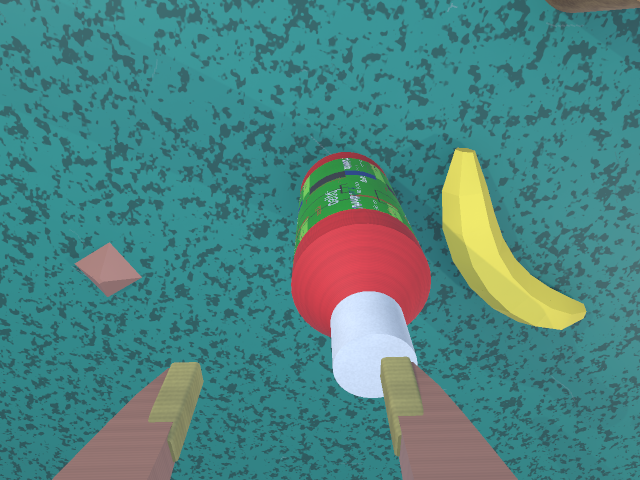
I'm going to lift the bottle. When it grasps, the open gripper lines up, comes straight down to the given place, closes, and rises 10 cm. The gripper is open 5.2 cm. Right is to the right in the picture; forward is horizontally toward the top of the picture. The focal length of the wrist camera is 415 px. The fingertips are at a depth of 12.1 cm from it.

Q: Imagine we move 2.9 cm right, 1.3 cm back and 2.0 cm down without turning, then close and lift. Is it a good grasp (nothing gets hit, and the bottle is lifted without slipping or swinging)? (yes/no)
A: yes

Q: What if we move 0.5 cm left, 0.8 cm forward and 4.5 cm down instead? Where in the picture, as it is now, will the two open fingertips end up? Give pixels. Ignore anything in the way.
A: (215, 268) and (352, 264)

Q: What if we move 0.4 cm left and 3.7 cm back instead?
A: (203, 457) and (359, 453)

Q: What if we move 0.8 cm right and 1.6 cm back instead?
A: (233, 410) and (401, 406)

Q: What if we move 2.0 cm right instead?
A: (271, 371) and (449, 367)

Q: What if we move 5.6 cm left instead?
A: (10, 373) and (189, 368)

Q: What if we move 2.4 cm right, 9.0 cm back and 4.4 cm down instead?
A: (298, 445) and (406, 443)

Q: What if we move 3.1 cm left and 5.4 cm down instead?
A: (159, 275) and (286, 272)

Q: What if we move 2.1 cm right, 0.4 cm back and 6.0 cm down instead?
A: (286, 277) and (408, 273)
